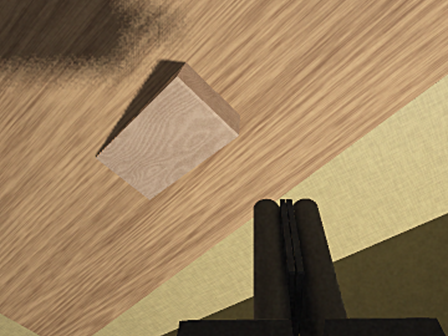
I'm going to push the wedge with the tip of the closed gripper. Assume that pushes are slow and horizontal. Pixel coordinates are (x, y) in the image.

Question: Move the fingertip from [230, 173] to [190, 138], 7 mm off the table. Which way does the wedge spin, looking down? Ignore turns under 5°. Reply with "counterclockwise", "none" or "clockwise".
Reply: none
